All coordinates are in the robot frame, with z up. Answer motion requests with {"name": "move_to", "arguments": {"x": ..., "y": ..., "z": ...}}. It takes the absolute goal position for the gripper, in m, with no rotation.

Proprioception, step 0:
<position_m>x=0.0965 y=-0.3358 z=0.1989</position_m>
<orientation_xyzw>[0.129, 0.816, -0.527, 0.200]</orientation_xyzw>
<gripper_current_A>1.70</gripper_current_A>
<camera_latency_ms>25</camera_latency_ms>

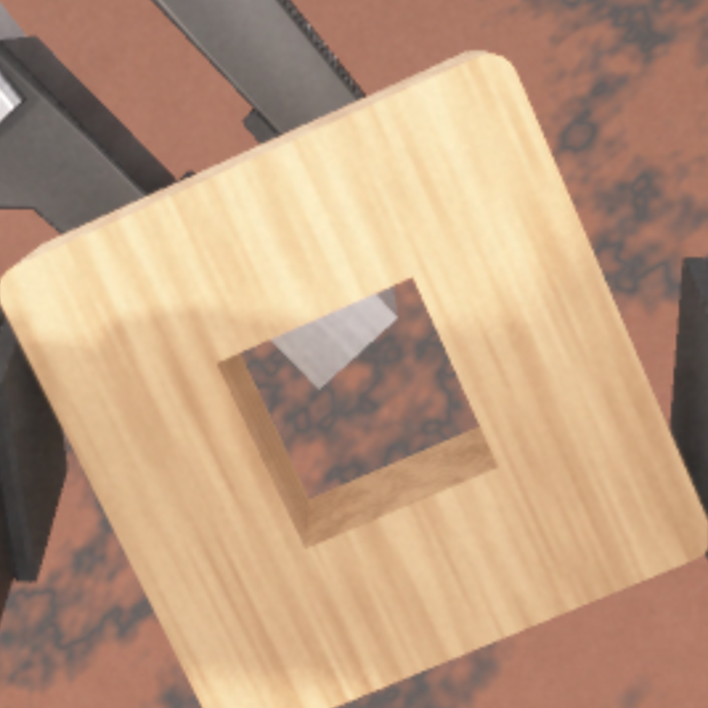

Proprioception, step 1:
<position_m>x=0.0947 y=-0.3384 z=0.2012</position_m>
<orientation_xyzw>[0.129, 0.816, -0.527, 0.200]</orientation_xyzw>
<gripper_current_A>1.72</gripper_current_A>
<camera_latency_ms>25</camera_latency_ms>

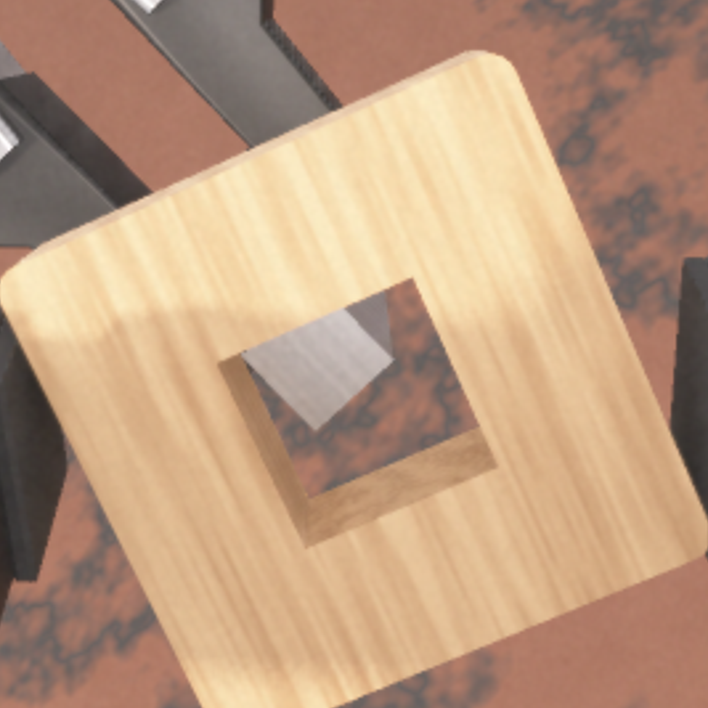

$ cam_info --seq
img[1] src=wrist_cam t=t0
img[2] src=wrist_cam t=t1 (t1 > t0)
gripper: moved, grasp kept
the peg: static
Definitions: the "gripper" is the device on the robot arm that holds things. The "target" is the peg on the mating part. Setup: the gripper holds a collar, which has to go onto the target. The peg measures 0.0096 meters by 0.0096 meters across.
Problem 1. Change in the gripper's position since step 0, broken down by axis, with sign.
x=-0.0018 y=-0.0026 z=0.0023
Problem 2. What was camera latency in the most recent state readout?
25 ms
